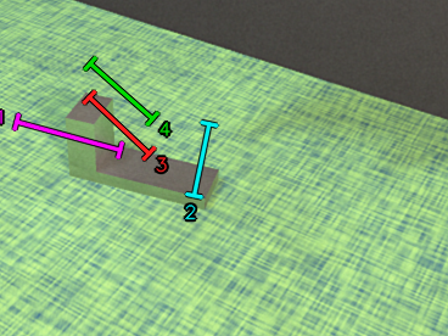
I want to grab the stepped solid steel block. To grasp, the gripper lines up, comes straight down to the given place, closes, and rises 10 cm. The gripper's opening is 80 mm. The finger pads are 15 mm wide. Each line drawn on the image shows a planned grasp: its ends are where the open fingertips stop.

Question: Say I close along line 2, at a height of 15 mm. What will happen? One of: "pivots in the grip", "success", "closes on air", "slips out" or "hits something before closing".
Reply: closes on air
